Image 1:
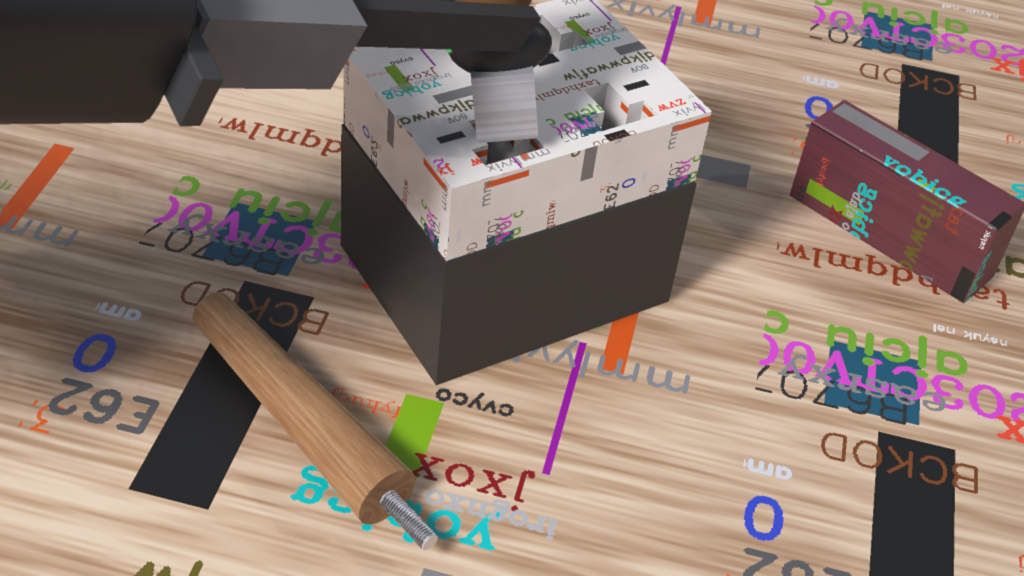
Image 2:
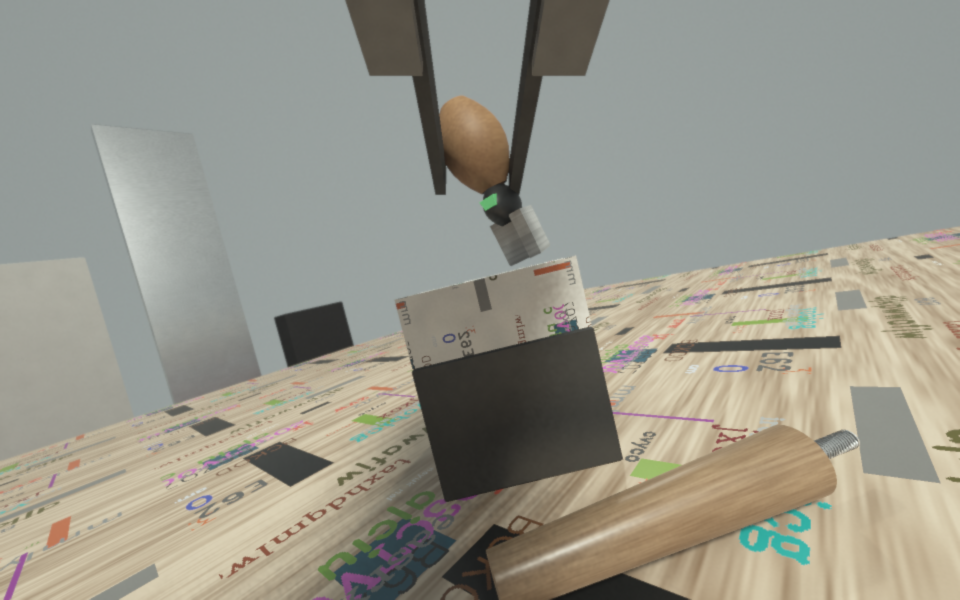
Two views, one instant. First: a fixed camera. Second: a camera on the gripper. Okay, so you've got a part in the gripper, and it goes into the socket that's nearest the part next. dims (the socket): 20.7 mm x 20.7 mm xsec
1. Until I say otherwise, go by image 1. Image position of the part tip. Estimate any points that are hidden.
(506, 127)
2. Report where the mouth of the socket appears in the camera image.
(498, 136)
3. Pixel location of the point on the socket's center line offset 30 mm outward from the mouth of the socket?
(506, 54)
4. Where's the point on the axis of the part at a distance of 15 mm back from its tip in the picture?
(502, 81)
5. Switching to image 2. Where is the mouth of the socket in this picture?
(528, 266)
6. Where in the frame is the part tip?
(529, 257)
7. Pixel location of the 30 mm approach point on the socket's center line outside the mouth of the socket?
(513, 202)
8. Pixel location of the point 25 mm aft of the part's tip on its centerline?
(504, 208)
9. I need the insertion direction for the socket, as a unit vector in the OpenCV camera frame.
[0.24, 0.97, 0.06]
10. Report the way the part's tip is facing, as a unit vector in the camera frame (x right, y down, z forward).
[0.46, 0.88, 0.11]
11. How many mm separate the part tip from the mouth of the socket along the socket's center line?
4.2 mm
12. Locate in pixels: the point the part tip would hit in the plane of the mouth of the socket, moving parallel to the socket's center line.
(531, 266)
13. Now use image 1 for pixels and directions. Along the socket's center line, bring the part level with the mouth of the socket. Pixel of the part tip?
(505, 138)
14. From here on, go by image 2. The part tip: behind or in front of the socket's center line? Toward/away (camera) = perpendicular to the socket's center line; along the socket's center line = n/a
Behind
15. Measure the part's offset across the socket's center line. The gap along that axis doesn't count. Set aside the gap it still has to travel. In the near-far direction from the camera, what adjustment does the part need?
Move it nearer the camera.
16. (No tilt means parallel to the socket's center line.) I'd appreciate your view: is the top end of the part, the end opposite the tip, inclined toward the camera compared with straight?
Yes
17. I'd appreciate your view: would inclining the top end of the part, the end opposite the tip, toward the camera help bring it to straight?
No
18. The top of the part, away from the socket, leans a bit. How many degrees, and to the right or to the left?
13° to the left
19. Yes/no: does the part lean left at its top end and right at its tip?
yes
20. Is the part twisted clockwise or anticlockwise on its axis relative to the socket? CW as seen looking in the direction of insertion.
Clockwise
